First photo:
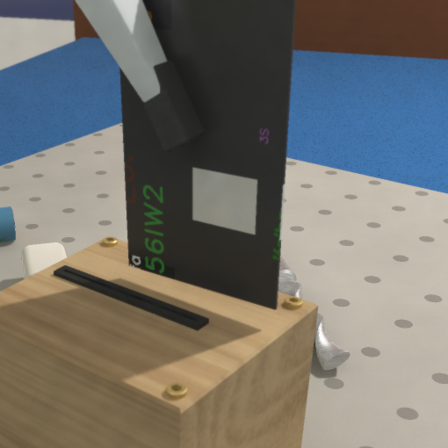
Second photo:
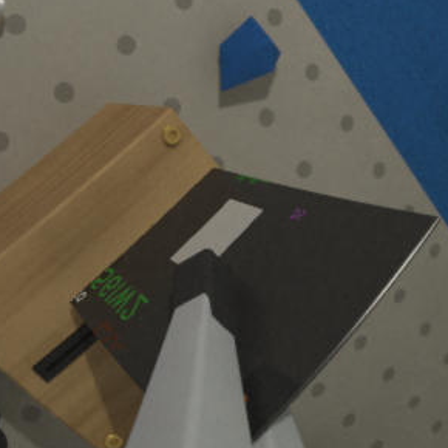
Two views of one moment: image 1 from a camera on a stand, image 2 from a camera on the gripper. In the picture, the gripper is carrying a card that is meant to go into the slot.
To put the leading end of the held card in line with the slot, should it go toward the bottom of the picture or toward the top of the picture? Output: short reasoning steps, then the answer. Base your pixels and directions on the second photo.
Tip at (144, 235), slot at (119, 307)
Gap along the axis ≈ 3.1 mm
Pushed straight in, it lands at (139, 233)
Its miss has a component of 73.2 px toward the top of the picture
Scale that way ≈ 3.4 px/mm
Offset = 73.2 / 3.4 = 21.5 mm
Answer: down
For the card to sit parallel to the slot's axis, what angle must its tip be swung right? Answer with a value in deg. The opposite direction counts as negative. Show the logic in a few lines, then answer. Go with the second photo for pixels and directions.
Tip at (144, 235)
50 mm back along its center line: (231, 288)
If it were straight, that would be at (236, 283)
The difference has a component of 4.9 px left
At about 4.53 px/mm, that's 4.9 / 4.53 = 1.1 mm
Its rear end leans asin(1.1 / 50) = 1° that way, so its tip points right
Answer: -1
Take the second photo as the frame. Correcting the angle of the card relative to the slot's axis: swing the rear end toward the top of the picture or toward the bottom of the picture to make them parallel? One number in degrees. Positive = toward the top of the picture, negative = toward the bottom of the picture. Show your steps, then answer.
Tip at (144, 235)
50 mm back along its center line: (231, 288)
If it were straight, that would be at (236, 283)
The difference has a component of 4.2 px toward the bottom of the picture
At about 4.57 px/mm, that's 4.2 / 4.57 = 0.9 mm
Its rear end leans asin(0.9 / 50) = 1° that way, so its tip points toward the top of the picture
Answer: 1
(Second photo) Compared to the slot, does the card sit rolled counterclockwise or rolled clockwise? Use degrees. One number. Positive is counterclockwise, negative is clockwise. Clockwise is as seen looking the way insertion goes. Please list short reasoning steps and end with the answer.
Across its tip, its midline runs from (73, 298) to (210, 171)
Matched to the slot, that would run from (72, 297) to (211, 172)
So it's rolled about 1° counterclockwise
Answer: 1
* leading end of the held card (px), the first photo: (198, 286)
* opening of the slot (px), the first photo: (126, 293)
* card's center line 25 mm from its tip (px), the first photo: (198, 210)
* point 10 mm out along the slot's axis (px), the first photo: (125, 264)
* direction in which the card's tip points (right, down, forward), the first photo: [0.07, 0.86, 0.50]
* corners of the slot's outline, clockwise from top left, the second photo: (47, 367), (186, 242), (189, 246), (50, 370)
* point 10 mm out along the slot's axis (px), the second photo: (132, 319)
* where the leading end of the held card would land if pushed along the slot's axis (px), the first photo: (197, 295)
